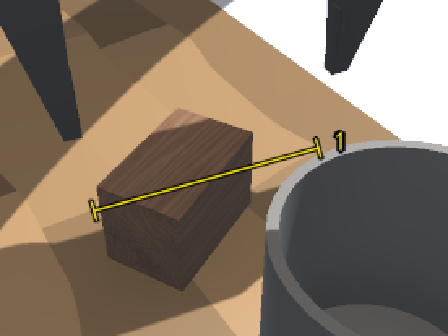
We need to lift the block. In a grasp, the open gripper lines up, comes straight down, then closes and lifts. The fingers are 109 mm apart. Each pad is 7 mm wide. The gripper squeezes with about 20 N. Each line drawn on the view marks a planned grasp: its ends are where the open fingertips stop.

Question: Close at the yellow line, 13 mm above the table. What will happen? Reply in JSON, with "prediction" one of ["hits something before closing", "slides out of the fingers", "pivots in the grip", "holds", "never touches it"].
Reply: {"prediction": "slides out of the fingers"}
